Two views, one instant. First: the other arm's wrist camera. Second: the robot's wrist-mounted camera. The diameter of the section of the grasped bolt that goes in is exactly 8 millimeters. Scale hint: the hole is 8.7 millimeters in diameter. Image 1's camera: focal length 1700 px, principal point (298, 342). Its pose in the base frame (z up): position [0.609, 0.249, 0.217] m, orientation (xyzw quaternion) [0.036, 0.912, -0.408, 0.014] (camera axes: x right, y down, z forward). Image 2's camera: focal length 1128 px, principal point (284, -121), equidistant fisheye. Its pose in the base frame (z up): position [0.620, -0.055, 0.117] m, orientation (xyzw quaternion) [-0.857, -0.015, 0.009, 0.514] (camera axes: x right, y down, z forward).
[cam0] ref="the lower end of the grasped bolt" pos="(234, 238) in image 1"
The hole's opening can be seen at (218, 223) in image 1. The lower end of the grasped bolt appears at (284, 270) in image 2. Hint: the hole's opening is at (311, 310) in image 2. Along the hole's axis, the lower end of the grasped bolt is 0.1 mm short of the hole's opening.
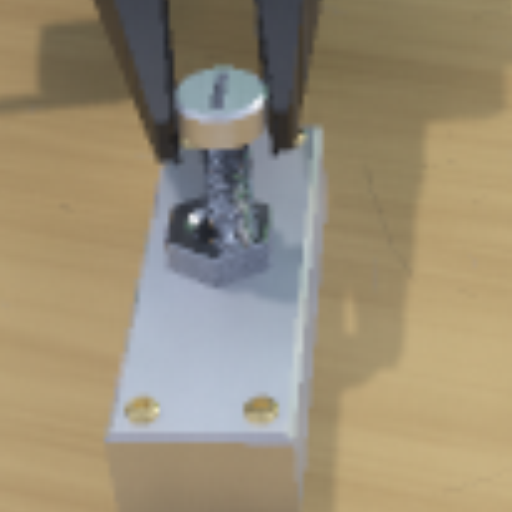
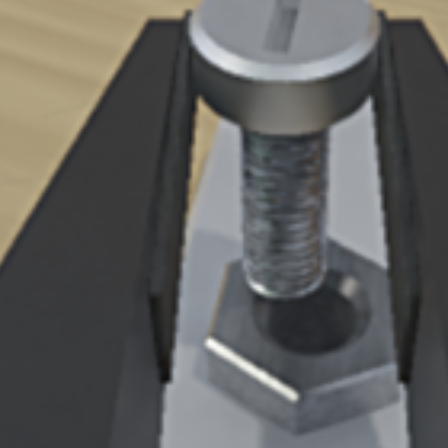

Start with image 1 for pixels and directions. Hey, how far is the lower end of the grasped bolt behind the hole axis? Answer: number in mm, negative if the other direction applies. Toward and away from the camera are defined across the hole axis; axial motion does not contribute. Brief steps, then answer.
Image 1: lower end at (234, 238), hole at (218, 223)
Image 2: lower end at (284, 270), hole at (311, 310)
Let g be the gap along the axis, d the offset away from image 1's camera, and s the offset to the right in image 1
s ≈ 2.5 mm
In image 1 it looks -2.9 mm out along the axis: 0.79 g + 0.61 d = -2.9
In image 2 it looks 3.8 mm out along the axis: 0.64 g - 0.76 d - 0.03 s = 3.8
Solving: g = 0.2 mm, d = -5.0 mm
Final answer: -5.0
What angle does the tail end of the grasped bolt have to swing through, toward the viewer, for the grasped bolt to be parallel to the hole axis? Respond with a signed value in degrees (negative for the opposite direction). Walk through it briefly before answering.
If it were straight, the grasped bolt would be seen about 52° from end-on
It's seen about 52° from end-on
Its tail end leans 52 - 52 = 0°
Final answer: 0
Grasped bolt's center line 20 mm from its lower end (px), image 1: (224, 143)
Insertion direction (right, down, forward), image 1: [0.05, 0.74, 0.67]
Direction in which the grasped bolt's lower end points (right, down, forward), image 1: [0.05, 0.74, 0.67]
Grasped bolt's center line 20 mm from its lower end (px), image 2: (284, 112)
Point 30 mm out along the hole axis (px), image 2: (317, 54)
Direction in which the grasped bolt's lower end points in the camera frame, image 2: [0.00, 0.88, 0.47]
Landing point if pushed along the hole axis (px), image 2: (284, 271)
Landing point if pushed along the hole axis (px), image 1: (234, 239)
